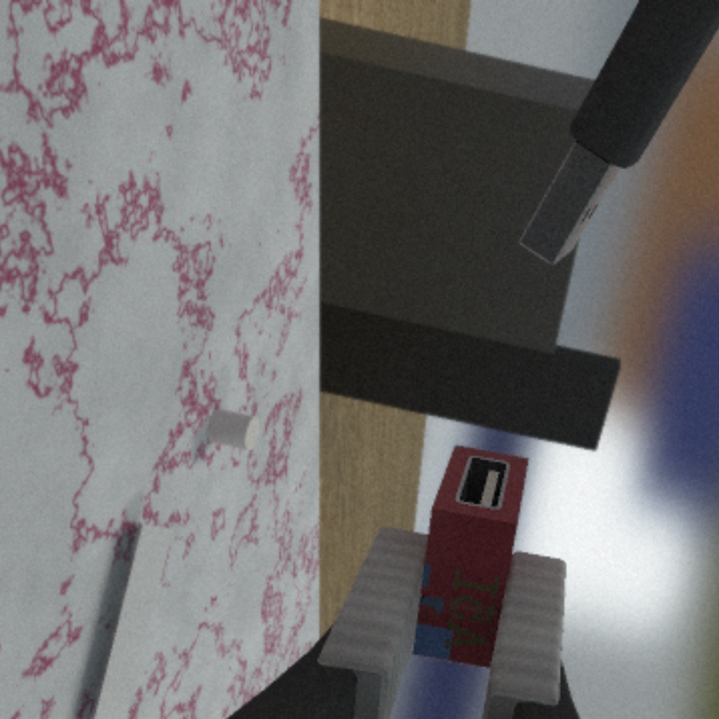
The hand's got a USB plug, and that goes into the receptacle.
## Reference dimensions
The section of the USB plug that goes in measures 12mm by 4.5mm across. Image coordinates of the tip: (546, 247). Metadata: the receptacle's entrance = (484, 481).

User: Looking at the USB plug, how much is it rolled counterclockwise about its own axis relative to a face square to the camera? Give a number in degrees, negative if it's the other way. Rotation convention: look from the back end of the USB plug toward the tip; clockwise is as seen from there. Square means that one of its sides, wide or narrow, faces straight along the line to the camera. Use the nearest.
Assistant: -6

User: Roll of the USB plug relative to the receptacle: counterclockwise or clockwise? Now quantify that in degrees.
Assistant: Clockwise, 9°

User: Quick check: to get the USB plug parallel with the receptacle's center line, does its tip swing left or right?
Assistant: Right

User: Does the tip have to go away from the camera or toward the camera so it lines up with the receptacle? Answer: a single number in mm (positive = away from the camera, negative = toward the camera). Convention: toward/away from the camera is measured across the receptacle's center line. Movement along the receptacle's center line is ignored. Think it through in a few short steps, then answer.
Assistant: Tip at (546, 247), receptacle at (484, 481)
Gap along the axis ≈ 30.7 mm
Pushed straight in, it lands at (505, 480)
Its miss has a component of 4.1 px away from the camera
Scale that way ≈ 3.64 px/mm
Offset = 4.1 / 3.64 = 1.1 mm
Answer: -1.1

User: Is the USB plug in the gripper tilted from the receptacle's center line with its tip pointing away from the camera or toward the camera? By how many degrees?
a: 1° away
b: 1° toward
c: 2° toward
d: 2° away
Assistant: d
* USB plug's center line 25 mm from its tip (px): (672, 29)
